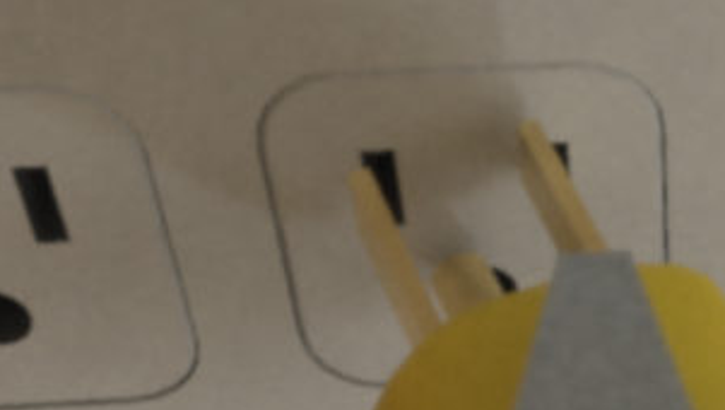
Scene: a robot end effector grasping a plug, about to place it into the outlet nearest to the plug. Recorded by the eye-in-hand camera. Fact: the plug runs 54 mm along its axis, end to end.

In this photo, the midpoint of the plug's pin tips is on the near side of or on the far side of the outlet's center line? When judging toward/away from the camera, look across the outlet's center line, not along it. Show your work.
Leading end at (451, 219), outlet at (475, 236)
Gap along the axis ≈ 2.1 mm
Pushed straight in, it lands at (451, 201)
Its miss has a component of 34.8 px to the near side
Scale that way ≈ 10.01 px/mm
Offset = 34.8 / 10.01 = 3.5 mm
Answer: Near side
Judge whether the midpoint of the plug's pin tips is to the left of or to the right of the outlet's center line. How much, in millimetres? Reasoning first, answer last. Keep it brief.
Leading end at (451, 219), outlet at (475, 236)
Gap along the axis ≈ 2.1 mm
Pushed straight in, it lands at (451, 201)
Its miss has a component of 23.9 px left
Scale that way ≈ 13.28 px/mm
Offset = 23.9 / 13.28 = 1.8 mm
Answer: Left, 1.8 mm
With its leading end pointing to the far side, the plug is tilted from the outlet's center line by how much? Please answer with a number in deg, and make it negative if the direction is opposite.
-6
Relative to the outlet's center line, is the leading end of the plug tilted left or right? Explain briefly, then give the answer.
Leading end at (451, 219)
10 mm back along its center line: (499, 316)
If it were straight, that would be at (450, 311)
The difference has a component of 49.3 px right
At about 14.08 px/mm, that's 49.3 / 14.08 = 3.5 mm
Its rear end leans asin(3.5 / 10) = 20° that way, so its leading end points left
Answer: Left
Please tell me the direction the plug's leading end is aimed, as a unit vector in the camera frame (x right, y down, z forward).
[-0.43, -0.76, 0.49]
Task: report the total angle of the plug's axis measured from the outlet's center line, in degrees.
21 deg
